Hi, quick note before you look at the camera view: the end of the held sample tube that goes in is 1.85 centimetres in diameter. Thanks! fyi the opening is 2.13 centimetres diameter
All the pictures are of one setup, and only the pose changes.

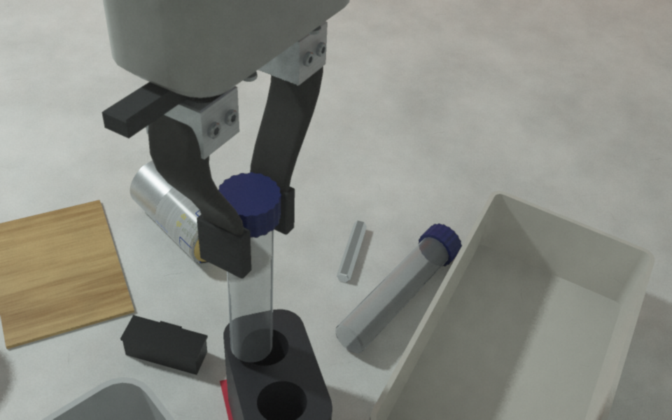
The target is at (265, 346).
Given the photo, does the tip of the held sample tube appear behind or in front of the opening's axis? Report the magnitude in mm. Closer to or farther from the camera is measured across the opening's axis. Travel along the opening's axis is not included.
In front, 2.0 mm
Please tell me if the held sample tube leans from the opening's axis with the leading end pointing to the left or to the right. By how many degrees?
Left, 1 degree
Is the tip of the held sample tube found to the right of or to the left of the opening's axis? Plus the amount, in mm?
Left, 6.1 mm
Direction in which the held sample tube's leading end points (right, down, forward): [-0.07, 0.71, 0.70]

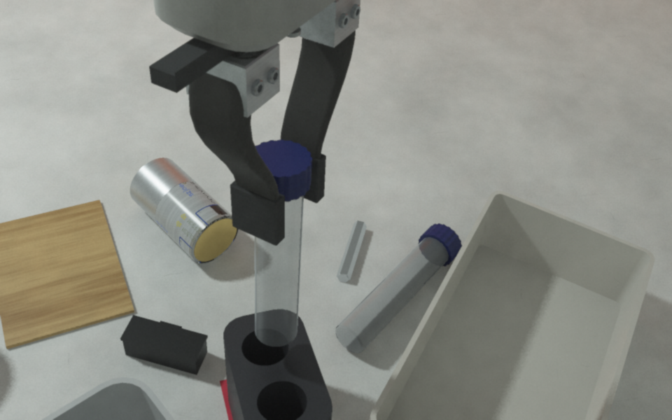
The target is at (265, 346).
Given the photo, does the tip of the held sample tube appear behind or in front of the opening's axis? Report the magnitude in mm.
In front, 3.3 mm
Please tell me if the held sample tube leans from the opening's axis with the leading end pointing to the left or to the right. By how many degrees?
Left, 1 degree
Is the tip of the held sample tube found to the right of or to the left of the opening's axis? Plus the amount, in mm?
Right, 4.9 mm
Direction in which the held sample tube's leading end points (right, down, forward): [-0.06, 0.77, 0.63]

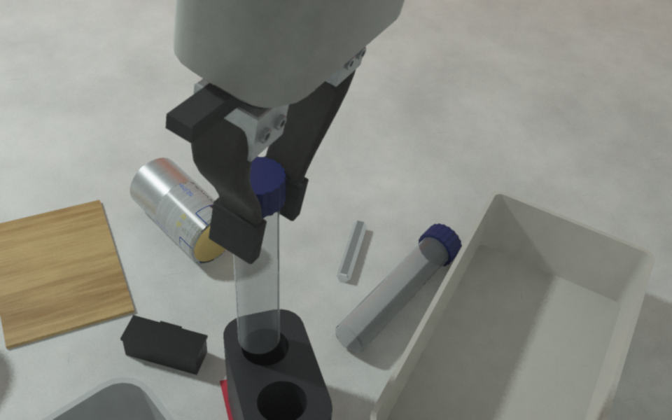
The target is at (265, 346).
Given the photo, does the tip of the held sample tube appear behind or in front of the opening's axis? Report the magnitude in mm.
In front, 0.3 mm
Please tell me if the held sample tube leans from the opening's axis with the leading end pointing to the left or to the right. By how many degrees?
0 degrees
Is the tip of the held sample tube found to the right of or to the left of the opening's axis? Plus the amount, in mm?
Left, 2.6 mm
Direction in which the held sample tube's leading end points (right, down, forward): [-0.05, 0.75, 0.66]

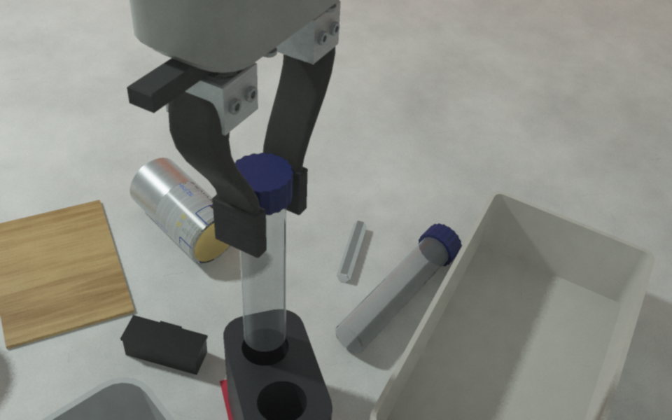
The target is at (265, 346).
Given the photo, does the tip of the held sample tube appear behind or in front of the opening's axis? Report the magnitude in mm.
0.0 mm
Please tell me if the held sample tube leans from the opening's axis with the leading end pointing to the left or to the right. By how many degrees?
0 degrees
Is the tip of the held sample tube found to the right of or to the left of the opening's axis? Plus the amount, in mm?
0.0 mm
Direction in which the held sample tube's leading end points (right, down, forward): [-0.05, 0.75, 0.66]

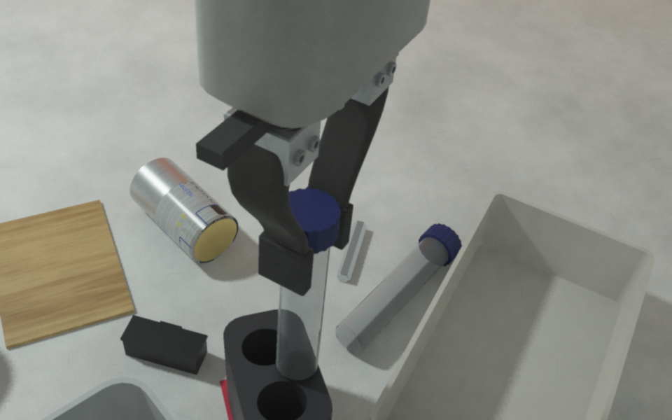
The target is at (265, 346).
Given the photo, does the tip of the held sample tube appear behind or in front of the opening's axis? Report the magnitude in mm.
In front, 10.7 mm
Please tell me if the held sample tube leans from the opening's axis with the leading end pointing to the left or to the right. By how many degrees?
Left, 2 degrees
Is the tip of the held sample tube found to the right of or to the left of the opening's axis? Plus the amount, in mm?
Right, 14.2 mm
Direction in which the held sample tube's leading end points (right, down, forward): [-0.08, 0.73, 0.68]

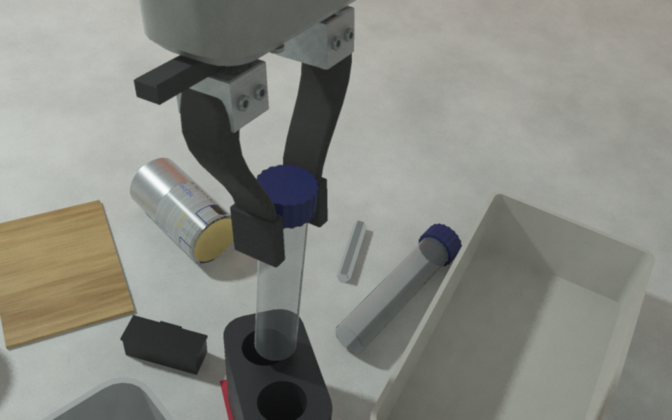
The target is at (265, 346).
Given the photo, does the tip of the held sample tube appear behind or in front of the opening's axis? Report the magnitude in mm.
In front, 3.6 mm
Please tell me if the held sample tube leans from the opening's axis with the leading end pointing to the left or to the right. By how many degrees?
Left, 3 degrees
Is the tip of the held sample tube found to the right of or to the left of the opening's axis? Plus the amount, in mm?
Right, 4.6 mm
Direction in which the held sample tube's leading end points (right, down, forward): [-0.10, 0.74, 0.66]
